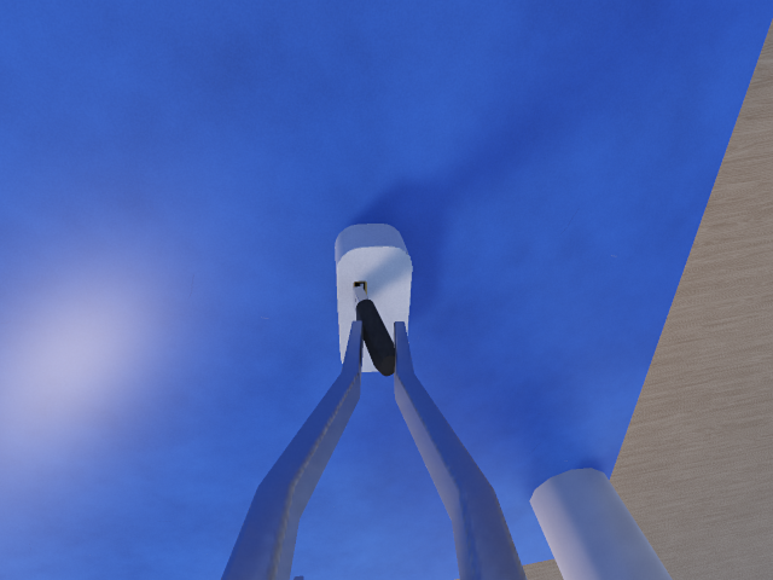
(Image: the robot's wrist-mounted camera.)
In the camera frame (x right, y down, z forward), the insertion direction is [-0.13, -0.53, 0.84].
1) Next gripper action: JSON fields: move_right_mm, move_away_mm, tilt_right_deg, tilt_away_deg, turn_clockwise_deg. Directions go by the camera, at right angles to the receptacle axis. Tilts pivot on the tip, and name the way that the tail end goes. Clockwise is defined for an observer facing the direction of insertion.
{"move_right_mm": 1.4, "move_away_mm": -0.1, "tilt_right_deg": -10, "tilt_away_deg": -3, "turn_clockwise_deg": 0}
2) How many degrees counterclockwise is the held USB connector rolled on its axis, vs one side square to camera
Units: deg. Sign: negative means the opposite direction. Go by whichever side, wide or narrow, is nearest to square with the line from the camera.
-19
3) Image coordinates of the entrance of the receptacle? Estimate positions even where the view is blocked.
[360, 293]
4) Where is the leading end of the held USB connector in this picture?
[357, 297]
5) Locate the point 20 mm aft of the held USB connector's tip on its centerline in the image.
[369, 323]
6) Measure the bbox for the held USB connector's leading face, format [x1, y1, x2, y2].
[352, 285, 362, 308]
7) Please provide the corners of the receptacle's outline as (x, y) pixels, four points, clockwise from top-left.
[354, 282], [365, 282], [365, 304], [355, 304]
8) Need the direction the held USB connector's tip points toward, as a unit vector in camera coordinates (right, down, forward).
[-0.30, -0.54, 0.79]
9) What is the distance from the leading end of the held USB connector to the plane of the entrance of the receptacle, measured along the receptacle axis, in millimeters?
2
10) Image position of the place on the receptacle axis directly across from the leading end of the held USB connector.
[360, 296]
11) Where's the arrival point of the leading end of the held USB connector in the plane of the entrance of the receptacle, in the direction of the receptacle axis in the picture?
[357, 294]
